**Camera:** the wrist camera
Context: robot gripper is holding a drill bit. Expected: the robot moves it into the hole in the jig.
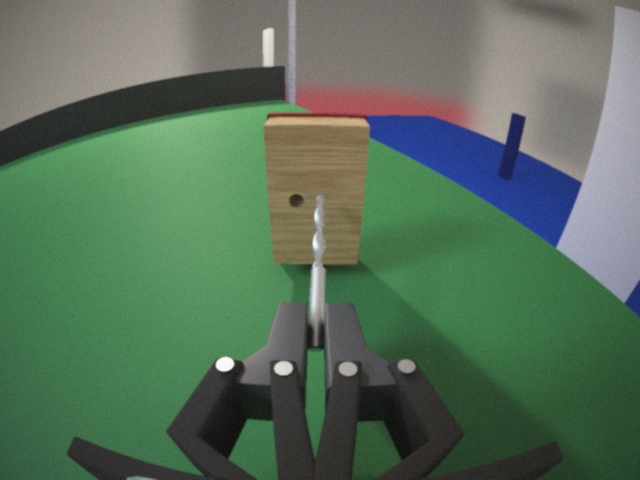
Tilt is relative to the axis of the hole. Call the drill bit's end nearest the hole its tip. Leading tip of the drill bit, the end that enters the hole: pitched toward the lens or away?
Toward the lens

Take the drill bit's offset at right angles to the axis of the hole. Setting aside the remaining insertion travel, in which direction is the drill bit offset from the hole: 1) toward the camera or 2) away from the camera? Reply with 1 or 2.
1

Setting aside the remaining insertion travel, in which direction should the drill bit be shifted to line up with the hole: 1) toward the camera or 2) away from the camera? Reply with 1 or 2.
2

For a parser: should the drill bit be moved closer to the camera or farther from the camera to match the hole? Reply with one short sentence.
It should be moved farther from the camera.

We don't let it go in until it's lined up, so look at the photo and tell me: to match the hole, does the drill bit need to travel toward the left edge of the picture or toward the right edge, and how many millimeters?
Toward the left edge, 12 mm
